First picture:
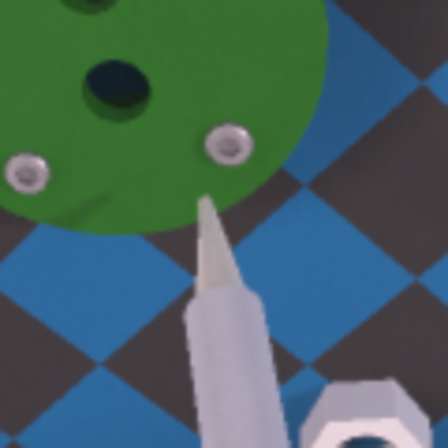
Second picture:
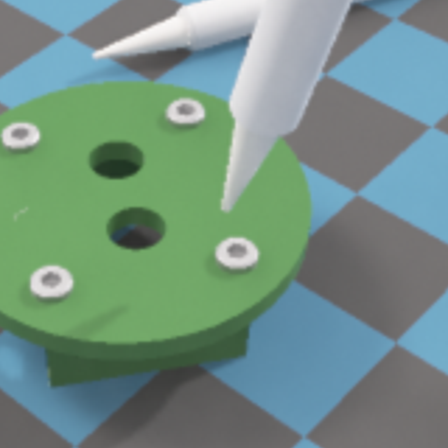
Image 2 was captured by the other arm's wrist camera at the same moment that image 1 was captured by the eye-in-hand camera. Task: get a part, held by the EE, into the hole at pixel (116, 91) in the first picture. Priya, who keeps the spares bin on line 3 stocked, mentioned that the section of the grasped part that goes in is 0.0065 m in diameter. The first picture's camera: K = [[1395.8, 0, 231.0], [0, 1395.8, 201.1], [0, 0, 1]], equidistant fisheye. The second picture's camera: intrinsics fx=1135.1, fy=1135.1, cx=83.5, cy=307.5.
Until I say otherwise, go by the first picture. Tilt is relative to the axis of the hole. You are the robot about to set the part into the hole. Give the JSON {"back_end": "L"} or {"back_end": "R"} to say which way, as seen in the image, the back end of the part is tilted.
{"back_end": "R"}
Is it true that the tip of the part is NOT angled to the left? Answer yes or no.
no
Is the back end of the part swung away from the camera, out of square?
Yes
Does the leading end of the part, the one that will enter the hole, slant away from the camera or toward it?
toward
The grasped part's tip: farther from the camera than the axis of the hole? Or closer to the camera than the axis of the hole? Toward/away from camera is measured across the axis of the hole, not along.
farther
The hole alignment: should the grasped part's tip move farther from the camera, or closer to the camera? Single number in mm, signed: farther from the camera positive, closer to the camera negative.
-5.9
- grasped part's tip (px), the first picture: (205, 199)
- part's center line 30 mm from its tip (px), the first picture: (233, 372)
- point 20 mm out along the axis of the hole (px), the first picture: (94, 168)
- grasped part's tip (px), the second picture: (226, 208)
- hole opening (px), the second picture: (136, 228)
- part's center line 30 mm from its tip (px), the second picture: (286, 55)
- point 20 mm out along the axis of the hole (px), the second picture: (135, 128)
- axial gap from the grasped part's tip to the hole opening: 12.5 mm
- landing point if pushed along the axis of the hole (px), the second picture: (221, 268)
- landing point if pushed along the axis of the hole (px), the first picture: (212, 150)
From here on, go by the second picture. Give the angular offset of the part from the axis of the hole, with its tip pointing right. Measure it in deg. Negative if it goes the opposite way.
-10
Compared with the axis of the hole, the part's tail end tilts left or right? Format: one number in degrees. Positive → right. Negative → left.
10
